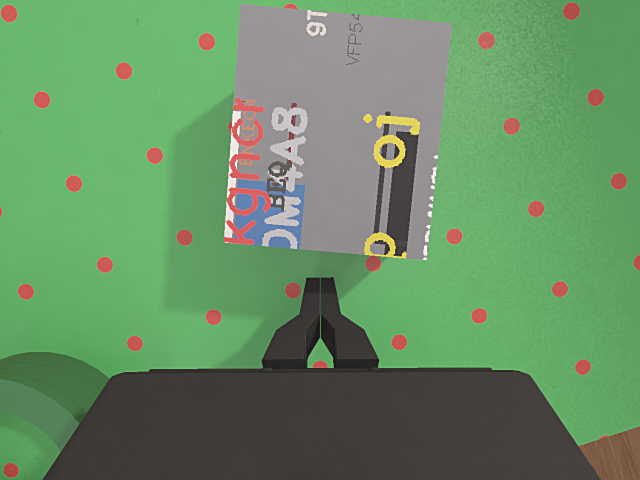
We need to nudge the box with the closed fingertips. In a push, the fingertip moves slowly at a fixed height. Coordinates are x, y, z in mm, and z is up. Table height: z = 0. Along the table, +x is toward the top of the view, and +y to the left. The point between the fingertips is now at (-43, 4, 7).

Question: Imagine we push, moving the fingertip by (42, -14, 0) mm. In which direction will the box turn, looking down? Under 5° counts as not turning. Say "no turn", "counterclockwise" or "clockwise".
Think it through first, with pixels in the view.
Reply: The push goes from (320, 289) to (348, 202).
In the view, it goes mostly up.
The center of mass is at (332, 150). Projected to the push's height, it's at (331, 158).
The push's line passes right of the center of mass.
Pushing up, right of the center of mass, turns it counterclockwise.
Answer: counterclockwise

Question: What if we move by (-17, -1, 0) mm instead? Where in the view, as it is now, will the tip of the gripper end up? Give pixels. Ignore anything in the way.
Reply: (321, 323)

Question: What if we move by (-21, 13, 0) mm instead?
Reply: (294, 331)
